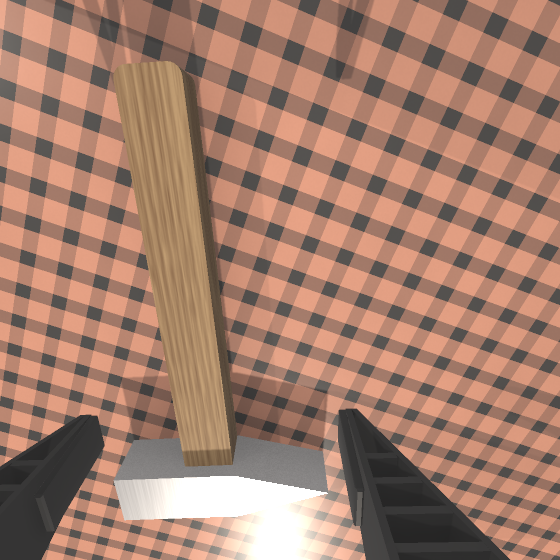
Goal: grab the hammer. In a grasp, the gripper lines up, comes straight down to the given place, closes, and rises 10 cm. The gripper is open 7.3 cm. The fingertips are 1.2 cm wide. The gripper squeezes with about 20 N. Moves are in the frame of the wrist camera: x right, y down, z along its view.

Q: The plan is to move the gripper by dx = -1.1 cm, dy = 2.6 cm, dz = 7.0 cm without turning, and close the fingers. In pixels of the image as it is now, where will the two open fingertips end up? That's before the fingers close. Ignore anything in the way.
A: (146, 425) and (292, 422)

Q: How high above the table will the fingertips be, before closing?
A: 0.9 cm

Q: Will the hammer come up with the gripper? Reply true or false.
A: true
